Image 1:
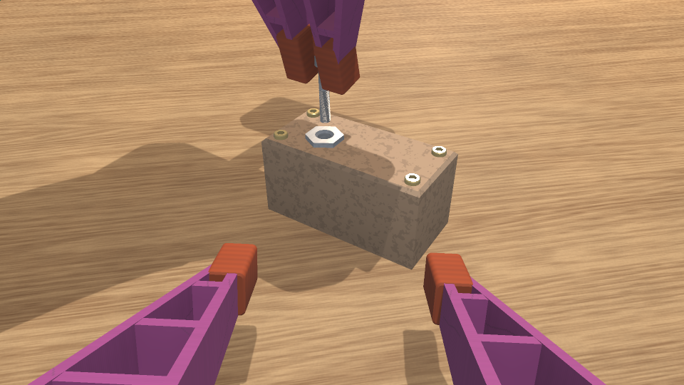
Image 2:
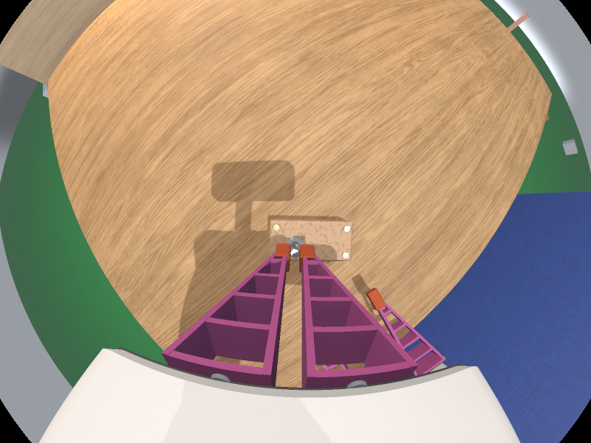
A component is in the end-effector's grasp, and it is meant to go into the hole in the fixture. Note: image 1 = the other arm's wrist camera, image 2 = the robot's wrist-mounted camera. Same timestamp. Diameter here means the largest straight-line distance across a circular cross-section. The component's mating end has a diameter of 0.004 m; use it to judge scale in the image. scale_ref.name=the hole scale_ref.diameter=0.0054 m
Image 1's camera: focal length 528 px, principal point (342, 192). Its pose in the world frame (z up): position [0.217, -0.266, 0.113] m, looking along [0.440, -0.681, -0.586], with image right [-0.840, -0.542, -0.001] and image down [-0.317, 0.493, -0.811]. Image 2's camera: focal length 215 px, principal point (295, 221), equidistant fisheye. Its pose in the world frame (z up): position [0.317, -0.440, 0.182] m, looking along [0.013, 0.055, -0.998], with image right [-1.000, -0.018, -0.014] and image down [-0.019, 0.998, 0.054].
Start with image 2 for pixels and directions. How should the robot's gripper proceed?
It's lined up and straight, so guide it straight in.
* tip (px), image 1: (325, 120)
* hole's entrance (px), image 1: (324, 134)
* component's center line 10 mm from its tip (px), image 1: (324, 96)
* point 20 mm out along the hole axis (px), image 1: (323, 86)
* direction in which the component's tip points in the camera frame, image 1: [0.01, 0.81, 0.58]
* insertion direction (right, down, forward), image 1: [0.00, 0.81, 0.59]
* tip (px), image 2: (295, 246)
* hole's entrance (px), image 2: (295, 245)
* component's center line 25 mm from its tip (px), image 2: (294, 253)
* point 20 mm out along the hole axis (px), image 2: (295, 250)
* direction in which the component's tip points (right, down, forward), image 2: [0.02, -0.05, 1.00]
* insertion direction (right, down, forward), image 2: [0.01, -0.05, 1.00]
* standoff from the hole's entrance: 5.9 mm
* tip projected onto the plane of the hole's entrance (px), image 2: (295, 245)
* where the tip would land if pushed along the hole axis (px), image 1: (325, 134)
